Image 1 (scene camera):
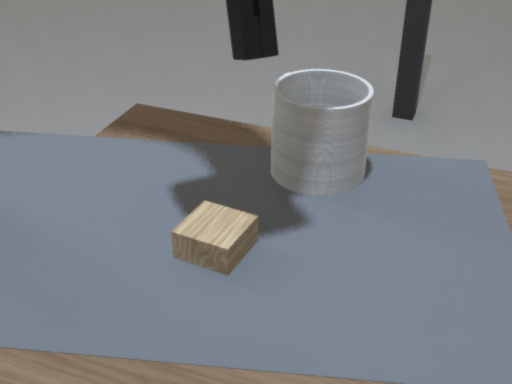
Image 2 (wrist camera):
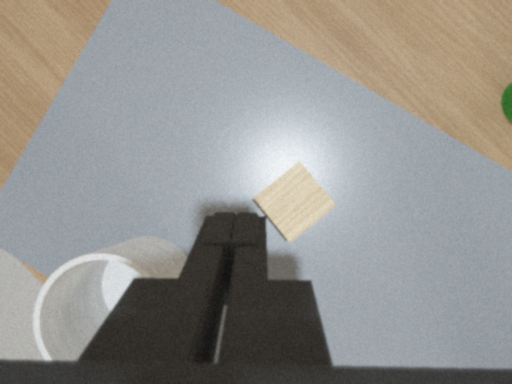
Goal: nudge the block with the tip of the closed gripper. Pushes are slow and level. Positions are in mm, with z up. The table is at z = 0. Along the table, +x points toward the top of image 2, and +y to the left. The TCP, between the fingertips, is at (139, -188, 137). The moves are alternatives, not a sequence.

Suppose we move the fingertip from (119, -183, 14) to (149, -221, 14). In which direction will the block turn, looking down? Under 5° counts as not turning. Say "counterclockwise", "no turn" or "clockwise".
no turn

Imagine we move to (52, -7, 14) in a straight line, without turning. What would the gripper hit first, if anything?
The mug

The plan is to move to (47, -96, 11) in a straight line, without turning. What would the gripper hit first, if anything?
The mug
